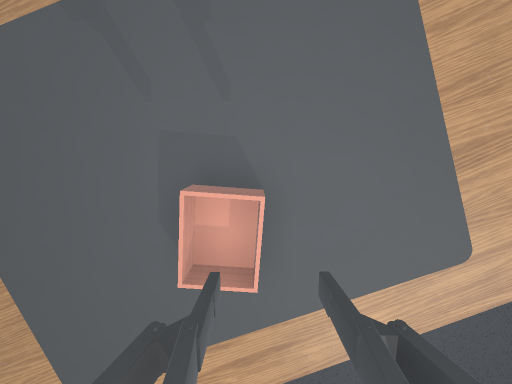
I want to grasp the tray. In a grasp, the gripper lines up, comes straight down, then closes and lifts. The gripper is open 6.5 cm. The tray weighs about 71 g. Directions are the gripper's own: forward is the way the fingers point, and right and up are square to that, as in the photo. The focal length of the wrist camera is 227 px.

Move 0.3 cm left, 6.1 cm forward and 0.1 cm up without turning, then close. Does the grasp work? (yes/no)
no

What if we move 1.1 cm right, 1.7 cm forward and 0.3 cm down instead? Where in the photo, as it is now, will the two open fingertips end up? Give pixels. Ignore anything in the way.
(239, 274) and (327, 274)

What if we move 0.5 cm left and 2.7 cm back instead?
(203, 311) and (322, 310)

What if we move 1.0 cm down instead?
(220, 298) and (318, 297)

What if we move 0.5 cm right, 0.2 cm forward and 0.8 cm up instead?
(228, 271) and (326, 271)
